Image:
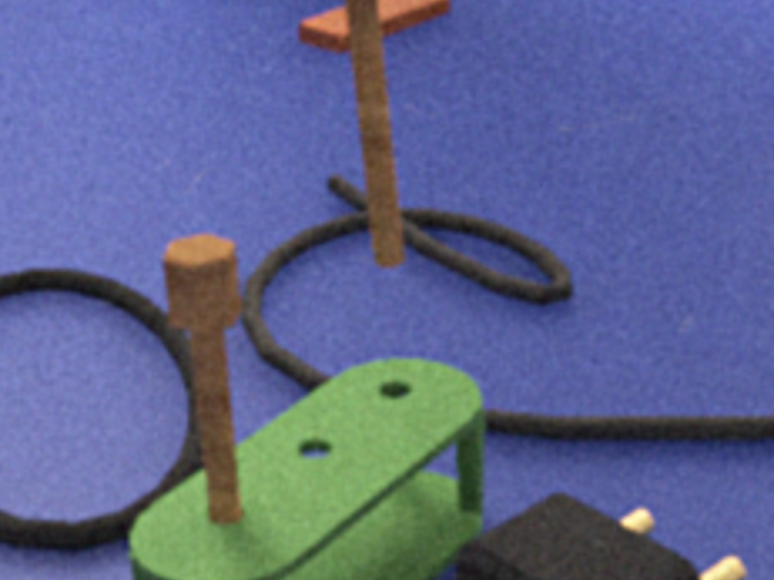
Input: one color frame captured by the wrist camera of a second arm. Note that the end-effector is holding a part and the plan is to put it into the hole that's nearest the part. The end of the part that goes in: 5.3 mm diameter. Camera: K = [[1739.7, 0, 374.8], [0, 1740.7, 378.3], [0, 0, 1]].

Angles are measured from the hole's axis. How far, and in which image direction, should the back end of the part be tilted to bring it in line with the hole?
3° to the right
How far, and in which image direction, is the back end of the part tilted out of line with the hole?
3° to the left
